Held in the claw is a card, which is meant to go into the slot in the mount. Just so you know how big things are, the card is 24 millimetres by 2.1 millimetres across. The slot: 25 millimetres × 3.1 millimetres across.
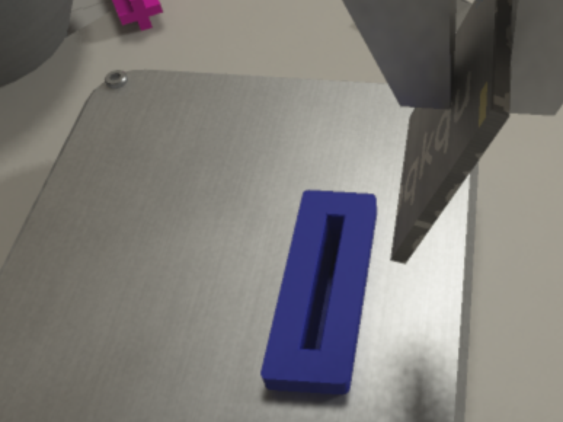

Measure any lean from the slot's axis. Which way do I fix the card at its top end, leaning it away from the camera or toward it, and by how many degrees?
Away from the camera, 5.1°
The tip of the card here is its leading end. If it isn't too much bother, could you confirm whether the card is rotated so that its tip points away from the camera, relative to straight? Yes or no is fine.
Yes
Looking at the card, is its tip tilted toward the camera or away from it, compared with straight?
away
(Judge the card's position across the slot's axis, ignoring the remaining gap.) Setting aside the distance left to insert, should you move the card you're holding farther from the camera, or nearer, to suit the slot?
Farther
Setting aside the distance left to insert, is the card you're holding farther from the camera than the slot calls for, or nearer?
Nearer
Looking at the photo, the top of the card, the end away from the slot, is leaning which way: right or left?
right
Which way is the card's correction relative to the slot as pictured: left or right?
Left
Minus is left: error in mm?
14 mm
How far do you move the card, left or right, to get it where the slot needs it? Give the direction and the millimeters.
14 mm left
